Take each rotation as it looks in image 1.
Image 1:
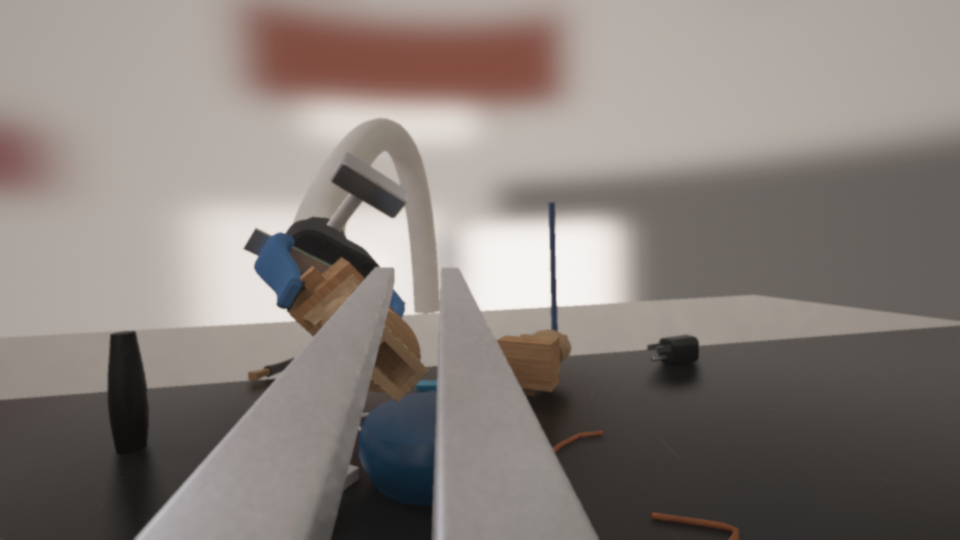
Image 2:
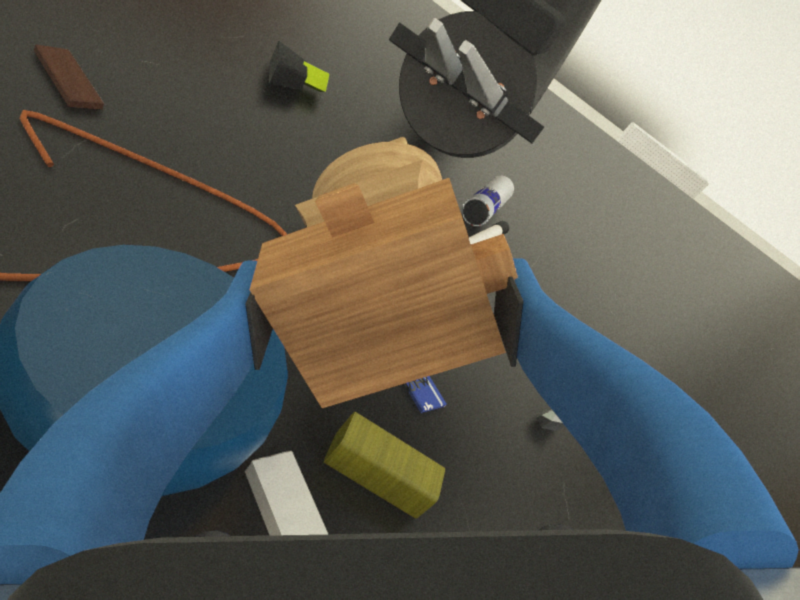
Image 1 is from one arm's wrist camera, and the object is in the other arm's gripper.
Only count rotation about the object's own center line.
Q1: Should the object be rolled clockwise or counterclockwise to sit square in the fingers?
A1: counterclockwise
